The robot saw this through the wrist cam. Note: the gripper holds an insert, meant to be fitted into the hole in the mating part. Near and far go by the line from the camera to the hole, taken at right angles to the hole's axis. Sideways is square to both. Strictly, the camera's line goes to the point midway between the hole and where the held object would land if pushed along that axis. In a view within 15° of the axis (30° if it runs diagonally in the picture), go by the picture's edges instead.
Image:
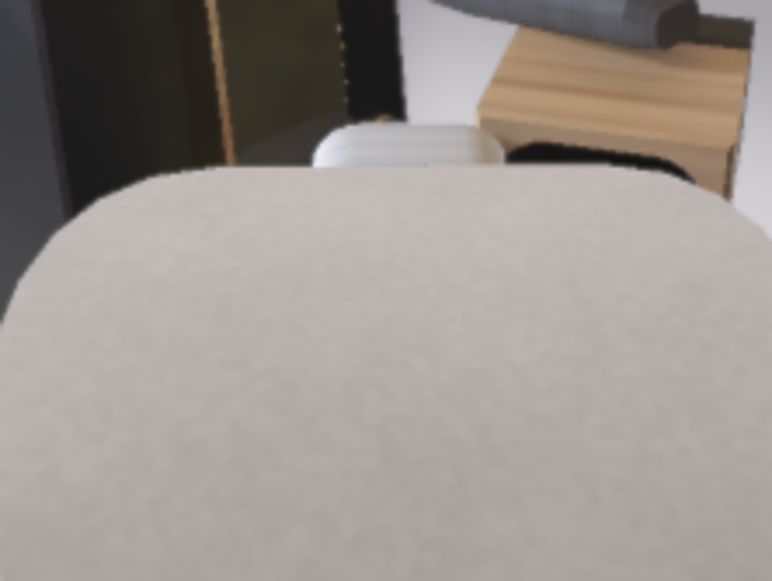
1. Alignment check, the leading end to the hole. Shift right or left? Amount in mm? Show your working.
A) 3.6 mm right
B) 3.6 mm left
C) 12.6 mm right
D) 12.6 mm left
Leading end at (410, 164), hole at (597, 197)
Gap along the axis ≈ 1.7 mm
Pushed straight in, it lands at (416, 152)
Its miss has a component of 183.2 px left
Scale that way ≈ 14.53 px/mm
Offset = 183.2 / 14.53 = 12.6 mm
Answer: C
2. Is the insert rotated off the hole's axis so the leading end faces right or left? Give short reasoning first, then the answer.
Leading end at (410, 164)
30 mm back along its center line: (411, 428)
If it were straight, that would be at (265, 422)
The difference has a component of 137.1 px right
At about 19.3 px/mm, that's 137.1 / 19.3 = 7.1 mm
Its back end leans asin(7.1 / 30) = 14° that way, so its leading end points left
Answer: left
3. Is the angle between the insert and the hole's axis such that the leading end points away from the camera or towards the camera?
away
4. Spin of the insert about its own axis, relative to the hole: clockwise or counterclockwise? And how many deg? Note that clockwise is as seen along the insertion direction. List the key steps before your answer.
Across its leading end, its midline runs from (319, 164) to (501, 163)
Matched to the hole, that would run from (319, 162) to (501, 165)
So it's rolled about 2° counterclockwise
Answer: counterclockwise, 2°
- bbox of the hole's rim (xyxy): [498, 144, 698, 250]
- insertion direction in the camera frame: [0.23, -0.38, 0.90]
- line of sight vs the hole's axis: 29°
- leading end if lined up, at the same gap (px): (593, 209)
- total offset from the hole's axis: 12.9 mm
